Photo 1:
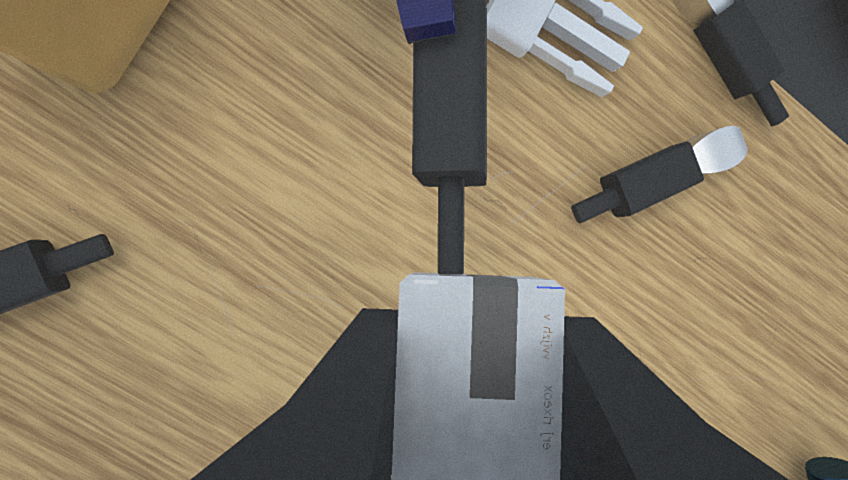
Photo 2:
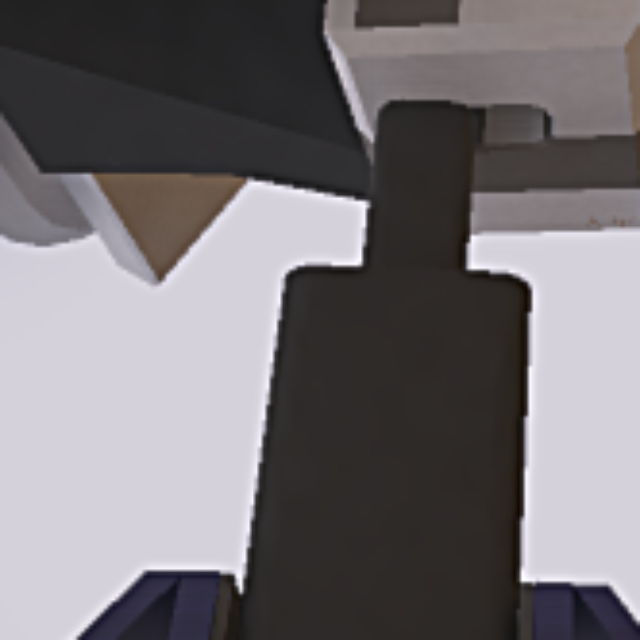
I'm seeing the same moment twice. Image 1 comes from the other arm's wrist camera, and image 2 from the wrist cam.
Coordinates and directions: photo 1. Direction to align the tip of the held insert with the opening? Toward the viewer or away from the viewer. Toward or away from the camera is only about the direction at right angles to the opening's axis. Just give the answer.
away
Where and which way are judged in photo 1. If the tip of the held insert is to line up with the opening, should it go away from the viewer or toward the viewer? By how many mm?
4.0 mm away
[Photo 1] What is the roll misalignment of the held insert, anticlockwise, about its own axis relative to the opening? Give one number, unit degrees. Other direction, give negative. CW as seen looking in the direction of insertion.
-7
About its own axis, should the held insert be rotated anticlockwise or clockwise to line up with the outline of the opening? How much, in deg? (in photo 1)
7° anticlockwise
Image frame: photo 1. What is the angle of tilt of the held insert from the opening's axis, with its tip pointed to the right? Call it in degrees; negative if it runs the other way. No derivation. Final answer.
+2
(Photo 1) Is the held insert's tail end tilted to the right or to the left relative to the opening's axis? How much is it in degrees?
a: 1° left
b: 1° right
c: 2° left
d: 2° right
c
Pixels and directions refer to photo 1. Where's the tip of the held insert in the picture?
(451, 274)
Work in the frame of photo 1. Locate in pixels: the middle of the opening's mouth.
(461, 275)
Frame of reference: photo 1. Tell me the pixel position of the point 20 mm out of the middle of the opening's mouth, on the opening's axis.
(465, 142)
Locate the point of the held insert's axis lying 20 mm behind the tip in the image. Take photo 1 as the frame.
(451, 133)
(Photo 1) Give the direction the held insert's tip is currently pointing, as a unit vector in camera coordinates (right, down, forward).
[-0.01, 1.00, -0.04]
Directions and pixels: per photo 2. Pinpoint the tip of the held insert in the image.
(427, 117)
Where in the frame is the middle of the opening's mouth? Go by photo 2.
(497, 128)
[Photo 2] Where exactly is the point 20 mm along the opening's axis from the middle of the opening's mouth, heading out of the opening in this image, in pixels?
(481, 437)
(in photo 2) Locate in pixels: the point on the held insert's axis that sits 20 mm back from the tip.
(401, 425)
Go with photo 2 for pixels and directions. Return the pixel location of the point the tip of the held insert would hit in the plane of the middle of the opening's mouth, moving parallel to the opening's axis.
(427, 114)
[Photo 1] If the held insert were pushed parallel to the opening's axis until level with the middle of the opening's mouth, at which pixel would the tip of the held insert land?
(450, 275)
